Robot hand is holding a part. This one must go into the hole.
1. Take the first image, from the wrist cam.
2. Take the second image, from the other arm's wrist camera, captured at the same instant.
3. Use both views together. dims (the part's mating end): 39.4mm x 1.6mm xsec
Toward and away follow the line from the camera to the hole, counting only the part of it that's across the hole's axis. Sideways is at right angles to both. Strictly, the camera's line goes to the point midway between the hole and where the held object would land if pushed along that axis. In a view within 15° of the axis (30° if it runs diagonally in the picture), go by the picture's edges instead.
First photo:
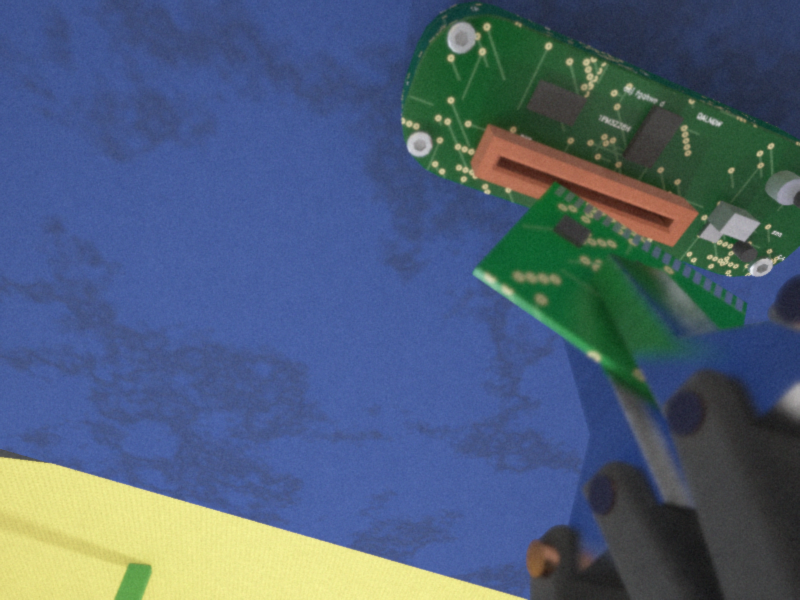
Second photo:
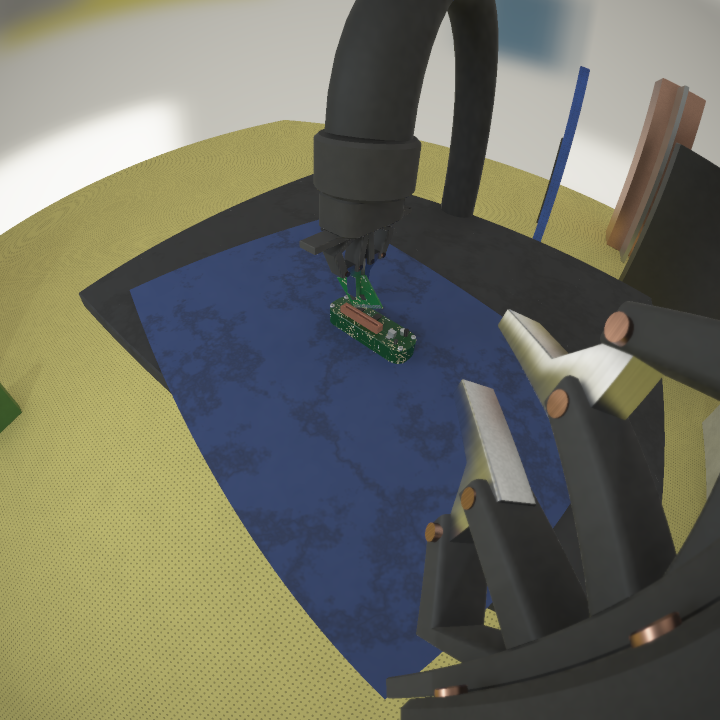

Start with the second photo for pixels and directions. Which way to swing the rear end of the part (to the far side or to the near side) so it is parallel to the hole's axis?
near side

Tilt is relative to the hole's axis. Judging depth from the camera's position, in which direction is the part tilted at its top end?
Away from the camera's position

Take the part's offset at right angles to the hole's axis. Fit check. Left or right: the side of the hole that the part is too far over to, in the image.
Right

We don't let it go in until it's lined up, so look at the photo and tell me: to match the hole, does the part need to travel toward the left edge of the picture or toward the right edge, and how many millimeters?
Toward the left edge, 5.6 mm

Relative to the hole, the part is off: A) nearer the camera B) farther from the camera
A

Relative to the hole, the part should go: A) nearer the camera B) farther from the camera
B

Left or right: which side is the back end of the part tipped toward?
Left

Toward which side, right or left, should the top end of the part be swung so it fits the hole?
right
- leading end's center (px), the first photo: (644, 242)
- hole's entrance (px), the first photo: (589, 195)
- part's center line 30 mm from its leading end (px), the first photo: (599, 334)
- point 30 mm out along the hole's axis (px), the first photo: (645, 279)
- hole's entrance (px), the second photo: (361, 315)
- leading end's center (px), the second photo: (368, 307)
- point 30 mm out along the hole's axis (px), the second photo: (363, 289)
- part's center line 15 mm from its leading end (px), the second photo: (360, 294)
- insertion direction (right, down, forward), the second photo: [-0.06, 0.68, 0.73]
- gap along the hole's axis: 13.5 mm
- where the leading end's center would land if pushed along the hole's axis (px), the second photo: (367, 318)
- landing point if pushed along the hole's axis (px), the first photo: (619, 208)

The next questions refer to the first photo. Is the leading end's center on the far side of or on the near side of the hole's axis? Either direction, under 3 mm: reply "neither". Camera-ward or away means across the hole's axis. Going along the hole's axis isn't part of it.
far side

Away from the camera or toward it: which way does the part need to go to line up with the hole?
toward
